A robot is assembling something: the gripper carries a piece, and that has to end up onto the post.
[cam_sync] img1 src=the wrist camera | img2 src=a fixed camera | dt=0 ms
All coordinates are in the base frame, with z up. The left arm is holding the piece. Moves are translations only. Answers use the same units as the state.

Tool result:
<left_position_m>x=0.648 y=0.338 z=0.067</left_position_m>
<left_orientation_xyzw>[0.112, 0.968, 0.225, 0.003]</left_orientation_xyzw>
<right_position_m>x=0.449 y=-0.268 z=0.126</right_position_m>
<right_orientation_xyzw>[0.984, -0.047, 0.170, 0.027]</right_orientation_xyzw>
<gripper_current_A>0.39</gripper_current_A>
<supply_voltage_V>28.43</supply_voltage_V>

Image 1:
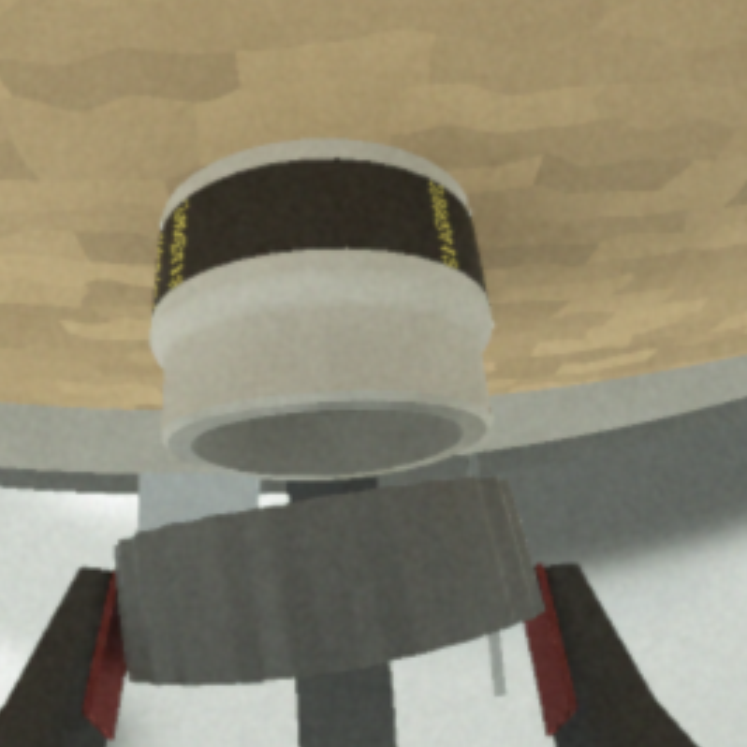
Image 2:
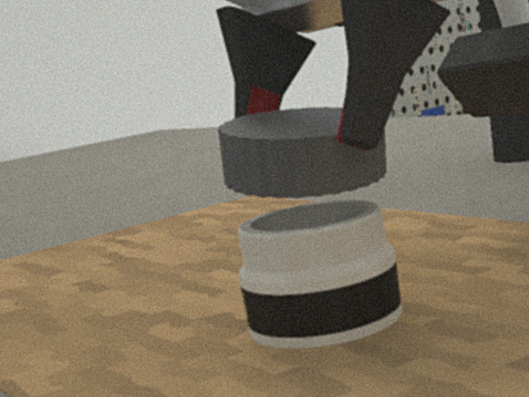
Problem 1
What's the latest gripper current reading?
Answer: 0.39 A

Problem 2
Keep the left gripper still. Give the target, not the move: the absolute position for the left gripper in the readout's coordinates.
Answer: x=0.648 y=0.338 z=0.067
